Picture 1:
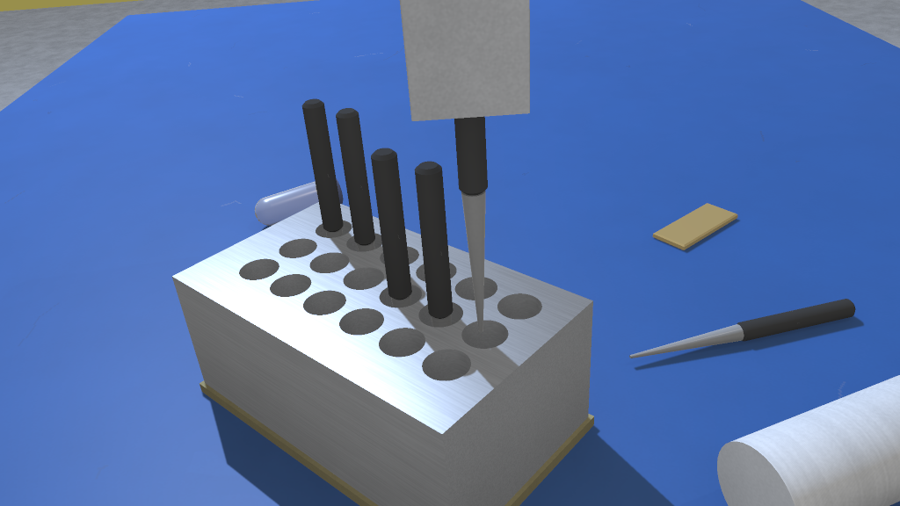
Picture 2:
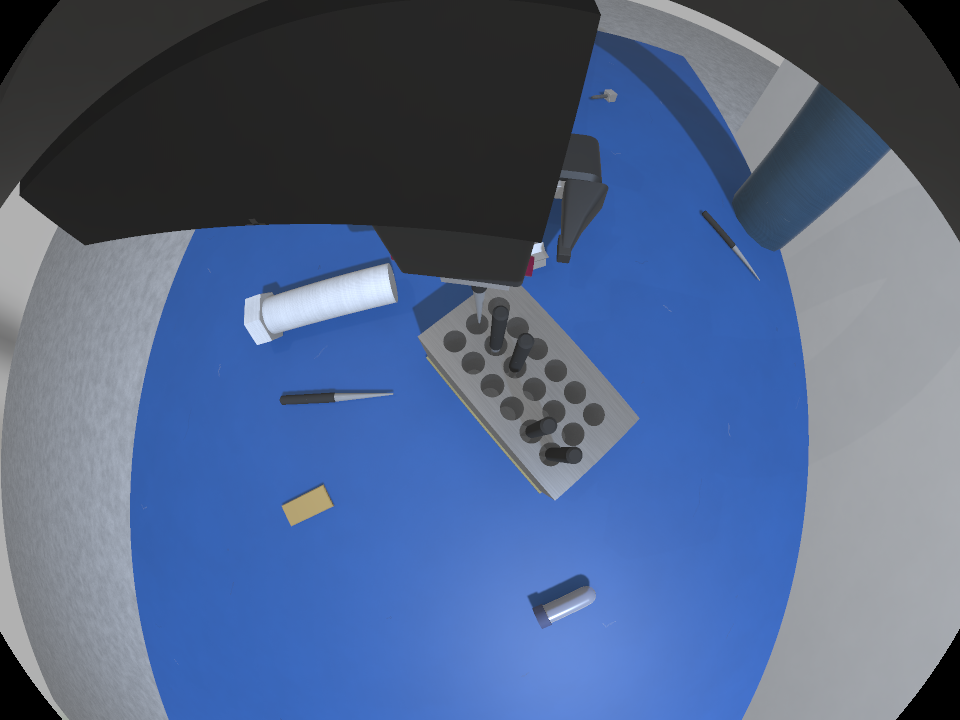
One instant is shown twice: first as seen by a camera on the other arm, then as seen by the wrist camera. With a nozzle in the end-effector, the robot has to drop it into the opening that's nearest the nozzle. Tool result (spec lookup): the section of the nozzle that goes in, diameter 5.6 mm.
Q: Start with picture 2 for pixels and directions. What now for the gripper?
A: It's lined up and straight, so guide it straight in.
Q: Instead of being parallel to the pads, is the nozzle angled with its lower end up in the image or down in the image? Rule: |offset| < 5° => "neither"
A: neither
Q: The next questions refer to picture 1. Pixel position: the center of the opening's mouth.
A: [484, 333]
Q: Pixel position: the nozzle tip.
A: [481, 331]
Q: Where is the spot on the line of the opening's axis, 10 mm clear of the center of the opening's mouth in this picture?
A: [483, 302]
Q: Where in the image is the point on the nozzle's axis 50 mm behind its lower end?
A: [471, 149]
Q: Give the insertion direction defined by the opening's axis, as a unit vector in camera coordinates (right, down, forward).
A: [0.06, 0.85, 0.52]
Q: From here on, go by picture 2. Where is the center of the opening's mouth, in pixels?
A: [477, 323]
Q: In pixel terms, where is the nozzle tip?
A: [479, 322]
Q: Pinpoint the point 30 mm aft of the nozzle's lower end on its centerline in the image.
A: [479, 297]
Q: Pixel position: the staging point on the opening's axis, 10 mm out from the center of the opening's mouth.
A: [477, 316]
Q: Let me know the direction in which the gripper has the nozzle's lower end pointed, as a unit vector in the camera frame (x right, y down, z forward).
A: [0.00, 0.26, 0.97]
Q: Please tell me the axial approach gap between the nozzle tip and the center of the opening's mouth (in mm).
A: 1 mm
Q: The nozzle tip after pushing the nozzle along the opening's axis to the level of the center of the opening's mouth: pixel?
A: [479, 323]
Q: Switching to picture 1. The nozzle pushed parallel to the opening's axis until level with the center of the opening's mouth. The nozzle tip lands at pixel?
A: [481, 335]
